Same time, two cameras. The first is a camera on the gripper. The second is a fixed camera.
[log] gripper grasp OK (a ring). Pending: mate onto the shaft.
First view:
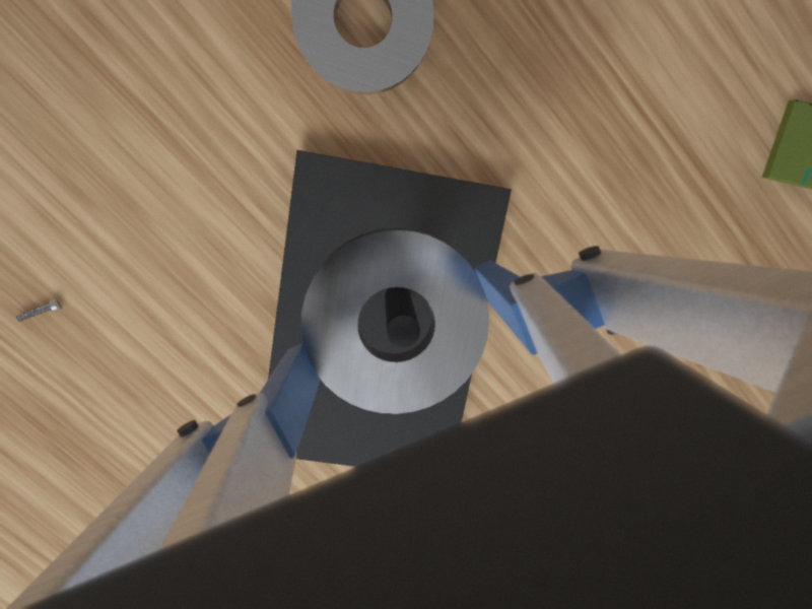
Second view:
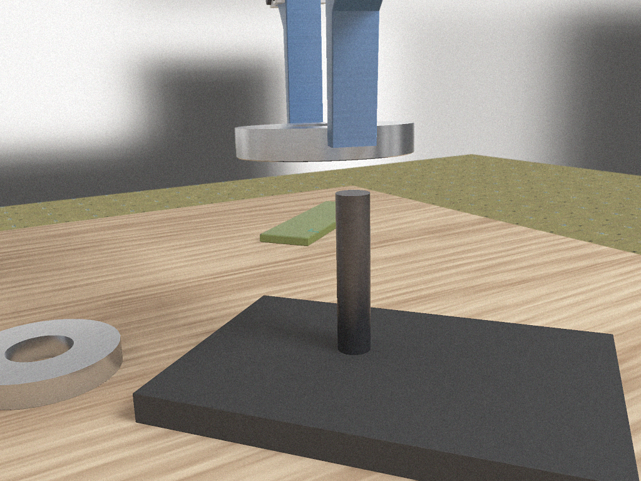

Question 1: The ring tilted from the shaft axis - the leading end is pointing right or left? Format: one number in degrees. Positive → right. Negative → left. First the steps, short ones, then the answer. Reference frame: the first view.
Leading end at (394, 318)
10 mm back along its center line: (396, 326)
If it were straight, that would be at (395, 326)
The difference has a component of 1.5 px right
At about 3.35 px/mm, that's 1.5 / 3.35 = 0.4 mm
Its tail end leans asin(0.4 / 10) = 2° that way, so its leading end points left
So: -2
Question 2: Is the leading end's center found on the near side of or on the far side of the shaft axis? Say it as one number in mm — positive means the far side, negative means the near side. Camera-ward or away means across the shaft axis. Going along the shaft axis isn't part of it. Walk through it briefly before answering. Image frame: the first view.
The first view: leading end at (394, 318), shaft at (403, 331)
The second view: leading end at (325, 153), shaft at (352, 192)
Let g be the gap along the axis, d the offset away from the first view's camera, and s the offset to the right in the first view
s ≈ -2.3 mm
In the first view it looks -4.7 mm out along the axis: 0.28 g + 0.96 d + 0.02 s = -4.7
In the second view it looks 12.6 mm out along the axis: 0.98 g + 0.18 s = 12.6
Solving: g = 13.3 mm, d = -8.7 mm
So: -8.7
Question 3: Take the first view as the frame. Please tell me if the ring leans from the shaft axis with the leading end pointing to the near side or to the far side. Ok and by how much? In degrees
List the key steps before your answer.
Leading end at (394, 318)
10 mm back along its center line: (396, 326)
If it were straight, that would be at (395, 326)
The difference has a component of 0.3 px to the near side
At about 3.23 px/mm, that's 0.3 / 3.23 = 0.1 mm
Its tail end leans asin(0.1 / 10) = 1° that way, so its leading end points to the far side
So: 1 deg to the far side
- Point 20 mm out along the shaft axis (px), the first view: (406, 349)
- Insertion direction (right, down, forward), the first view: [-0.05, -0.23, 0.97]
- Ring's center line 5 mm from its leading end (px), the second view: (324, 138)
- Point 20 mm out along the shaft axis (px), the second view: (352, 131)
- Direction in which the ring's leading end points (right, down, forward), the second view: [0.03, 0.98, 0.21]
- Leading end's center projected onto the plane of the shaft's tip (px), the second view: (325, 194)
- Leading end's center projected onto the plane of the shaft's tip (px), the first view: (393, 308)
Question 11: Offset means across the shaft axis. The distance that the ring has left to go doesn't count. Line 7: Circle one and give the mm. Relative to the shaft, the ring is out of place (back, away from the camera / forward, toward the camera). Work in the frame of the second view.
Forward, toward the camera, 2.2 mm
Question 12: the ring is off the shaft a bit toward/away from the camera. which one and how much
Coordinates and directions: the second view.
toward, 2.2 mm
